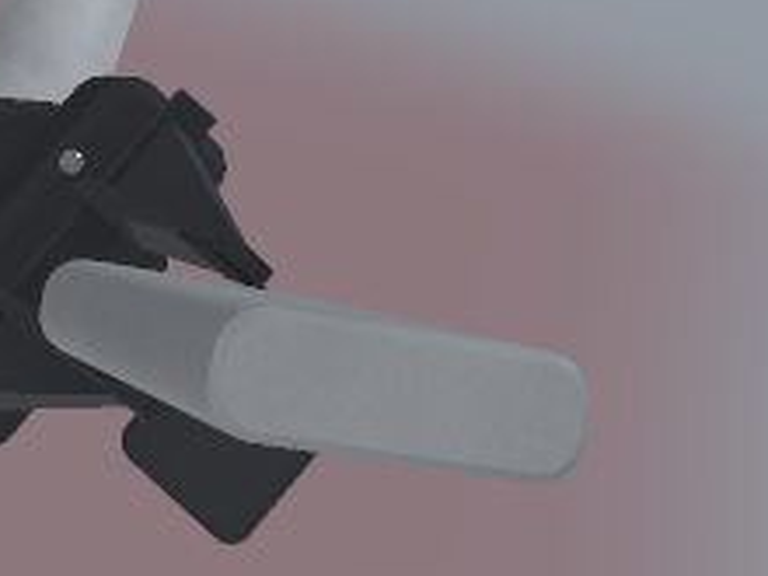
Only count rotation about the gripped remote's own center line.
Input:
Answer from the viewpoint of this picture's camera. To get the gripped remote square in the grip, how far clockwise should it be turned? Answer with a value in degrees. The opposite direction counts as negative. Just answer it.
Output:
31

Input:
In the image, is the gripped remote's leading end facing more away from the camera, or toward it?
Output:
toward

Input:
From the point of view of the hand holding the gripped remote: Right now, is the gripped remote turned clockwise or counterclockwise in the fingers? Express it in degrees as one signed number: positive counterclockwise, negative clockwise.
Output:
-31

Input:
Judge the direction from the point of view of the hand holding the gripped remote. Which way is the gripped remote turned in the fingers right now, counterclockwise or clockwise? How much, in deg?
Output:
clockwise, 31 deg

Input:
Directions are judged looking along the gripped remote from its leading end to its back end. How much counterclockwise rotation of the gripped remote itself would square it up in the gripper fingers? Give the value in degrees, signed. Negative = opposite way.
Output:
-31
